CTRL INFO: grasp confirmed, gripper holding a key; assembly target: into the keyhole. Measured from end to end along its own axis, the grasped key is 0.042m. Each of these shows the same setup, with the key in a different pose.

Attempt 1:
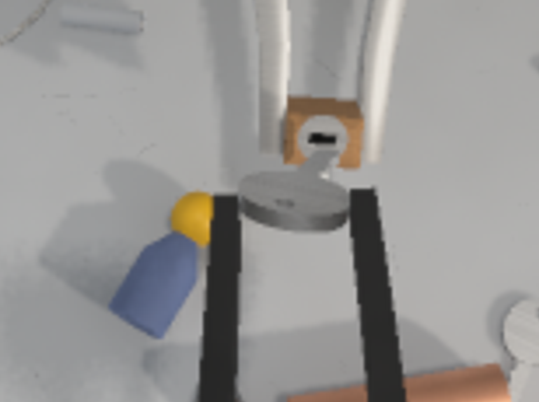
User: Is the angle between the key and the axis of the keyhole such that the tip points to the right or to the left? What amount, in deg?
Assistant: Right, 16°
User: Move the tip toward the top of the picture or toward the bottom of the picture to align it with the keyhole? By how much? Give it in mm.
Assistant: Down, 3 mm
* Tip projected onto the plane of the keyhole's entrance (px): (326, 126)

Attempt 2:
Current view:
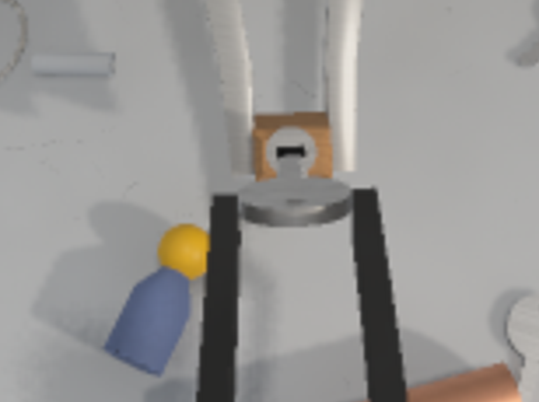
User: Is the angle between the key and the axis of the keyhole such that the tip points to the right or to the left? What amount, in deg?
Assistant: 0°
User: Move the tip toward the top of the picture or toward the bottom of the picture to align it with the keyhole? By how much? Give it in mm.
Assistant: Down, 3 mm
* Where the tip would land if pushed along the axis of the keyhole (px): (291, 140)
